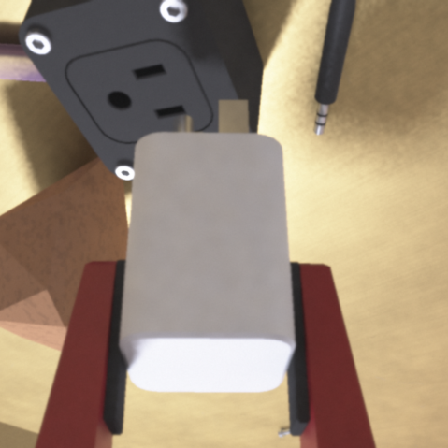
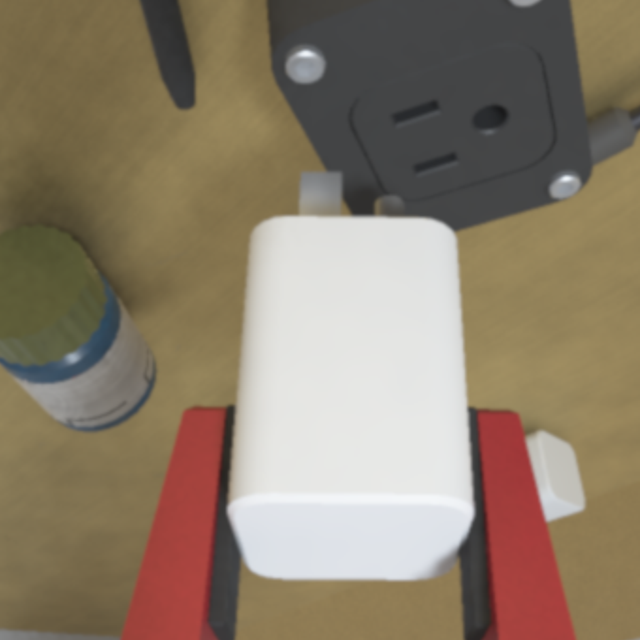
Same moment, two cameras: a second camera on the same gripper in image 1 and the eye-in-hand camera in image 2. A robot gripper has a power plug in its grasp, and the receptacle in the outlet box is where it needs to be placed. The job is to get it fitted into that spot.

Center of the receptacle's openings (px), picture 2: [455, 130]
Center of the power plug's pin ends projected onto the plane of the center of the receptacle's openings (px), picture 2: [348, 155]
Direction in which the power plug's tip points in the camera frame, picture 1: [0.00, -0.89, 0.46]
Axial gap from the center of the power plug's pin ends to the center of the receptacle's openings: 10.2 mm

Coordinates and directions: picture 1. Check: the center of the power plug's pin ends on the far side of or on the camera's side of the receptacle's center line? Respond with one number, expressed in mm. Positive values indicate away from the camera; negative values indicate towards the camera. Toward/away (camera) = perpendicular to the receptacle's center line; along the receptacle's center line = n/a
-7.2

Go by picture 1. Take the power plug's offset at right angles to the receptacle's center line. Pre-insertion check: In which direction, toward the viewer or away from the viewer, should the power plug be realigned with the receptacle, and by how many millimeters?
Away from the viewer, 7.2 mm
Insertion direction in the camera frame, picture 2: [-0.10, -0.91, 0.41]

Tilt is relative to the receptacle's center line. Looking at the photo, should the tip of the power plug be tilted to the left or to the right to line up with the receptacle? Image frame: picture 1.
To the right.

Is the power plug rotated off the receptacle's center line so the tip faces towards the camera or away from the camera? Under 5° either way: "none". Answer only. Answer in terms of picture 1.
none

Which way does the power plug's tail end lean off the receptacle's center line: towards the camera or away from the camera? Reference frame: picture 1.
Away
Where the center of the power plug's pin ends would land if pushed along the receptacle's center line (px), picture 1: [214, 90]

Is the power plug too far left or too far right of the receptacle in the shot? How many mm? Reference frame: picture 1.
Right, 16.9 mm

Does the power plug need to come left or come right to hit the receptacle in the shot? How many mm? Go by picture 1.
Left, 16.9 mm
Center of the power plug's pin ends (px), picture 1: [209, 121]
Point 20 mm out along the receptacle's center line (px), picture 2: [474, 228]
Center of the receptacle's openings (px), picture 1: [140, 96]

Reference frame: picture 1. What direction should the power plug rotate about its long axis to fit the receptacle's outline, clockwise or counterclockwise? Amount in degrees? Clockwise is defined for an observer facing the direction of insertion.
20° counterclockwise
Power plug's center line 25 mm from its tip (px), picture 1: [208, 212]
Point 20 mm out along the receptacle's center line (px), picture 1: [126, 158]
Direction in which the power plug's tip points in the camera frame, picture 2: [0.00, -0.89, 0.46]
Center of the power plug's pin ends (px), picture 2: [353, 202]

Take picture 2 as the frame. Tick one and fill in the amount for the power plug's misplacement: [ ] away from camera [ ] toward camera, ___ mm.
Away from camera, 1.0 mm
